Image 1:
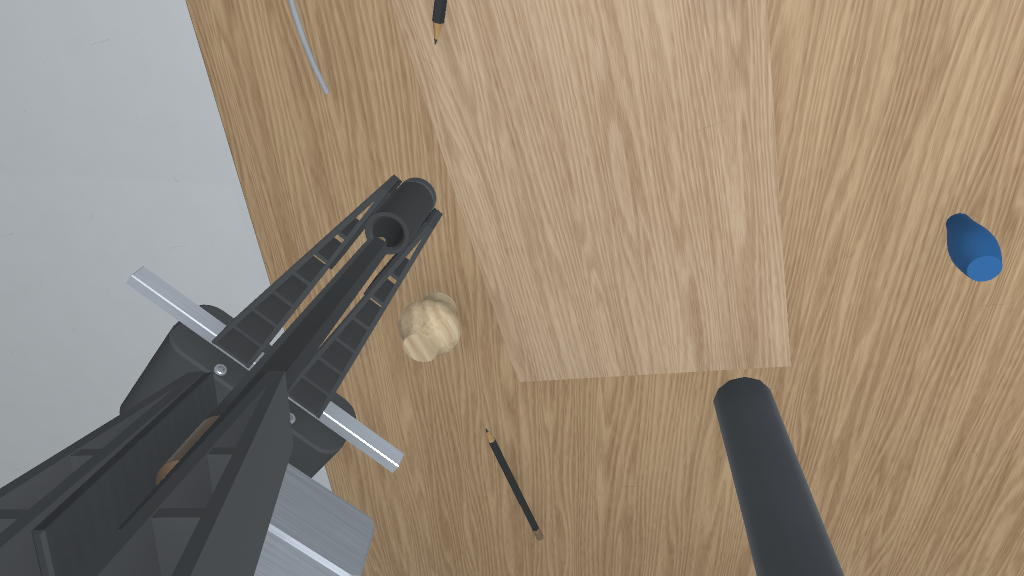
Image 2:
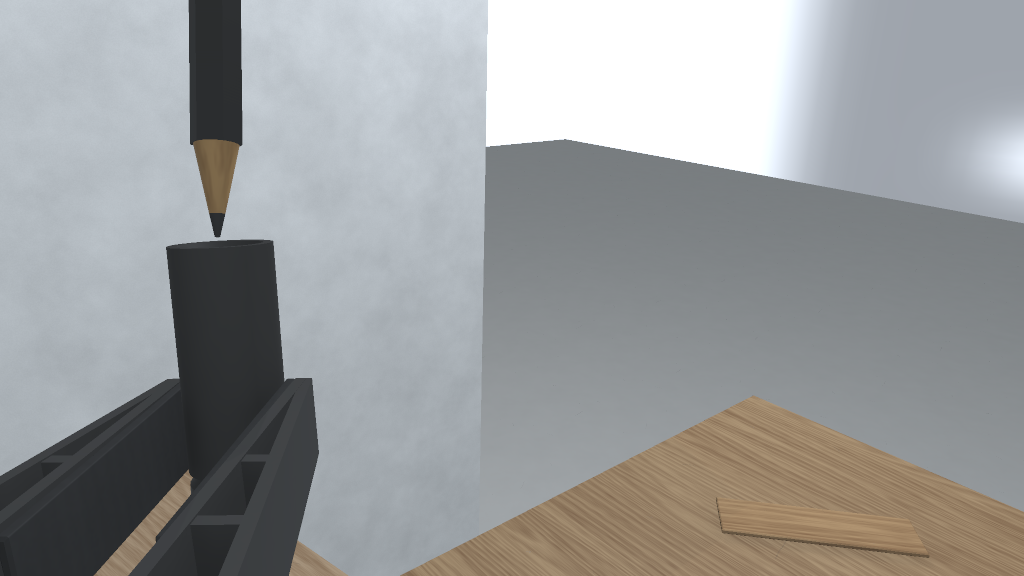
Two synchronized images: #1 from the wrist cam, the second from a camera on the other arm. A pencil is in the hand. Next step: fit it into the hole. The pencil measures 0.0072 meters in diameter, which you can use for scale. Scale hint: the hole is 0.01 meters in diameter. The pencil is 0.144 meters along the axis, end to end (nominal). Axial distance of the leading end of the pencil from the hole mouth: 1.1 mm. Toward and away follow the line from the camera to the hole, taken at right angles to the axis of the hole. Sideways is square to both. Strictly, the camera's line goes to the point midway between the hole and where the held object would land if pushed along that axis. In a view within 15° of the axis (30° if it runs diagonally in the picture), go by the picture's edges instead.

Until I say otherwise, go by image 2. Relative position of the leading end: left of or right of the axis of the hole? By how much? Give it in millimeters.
0.4 mm left

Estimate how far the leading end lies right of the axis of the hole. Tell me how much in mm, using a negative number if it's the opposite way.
-0.4

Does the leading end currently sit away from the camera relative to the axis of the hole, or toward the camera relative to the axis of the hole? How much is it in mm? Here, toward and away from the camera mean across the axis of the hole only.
1.3 mm toward

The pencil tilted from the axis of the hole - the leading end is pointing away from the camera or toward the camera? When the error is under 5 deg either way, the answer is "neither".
toward

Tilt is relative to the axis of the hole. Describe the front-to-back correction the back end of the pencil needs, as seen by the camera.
Leaning toward the camera
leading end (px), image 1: [383, 237]
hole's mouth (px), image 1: [386, 233]
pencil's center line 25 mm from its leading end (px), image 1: [368, 257]
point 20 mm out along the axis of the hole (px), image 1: [367, 257]
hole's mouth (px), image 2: [221, 243]
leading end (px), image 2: [217, 237]
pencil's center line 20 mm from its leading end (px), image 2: [215, 98]
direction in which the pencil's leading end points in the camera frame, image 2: [0.02, 1.00, -0.03]
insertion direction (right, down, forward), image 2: [0.03, 0.99, 0.15]
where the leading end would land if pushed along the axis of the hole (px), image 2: [218, 244]
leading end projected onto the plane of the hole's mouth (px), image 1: [384, 236]

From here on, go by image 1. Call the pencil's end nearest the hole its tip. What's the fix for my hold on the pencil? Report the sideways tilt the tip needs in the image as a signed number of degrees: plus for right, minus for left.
7°
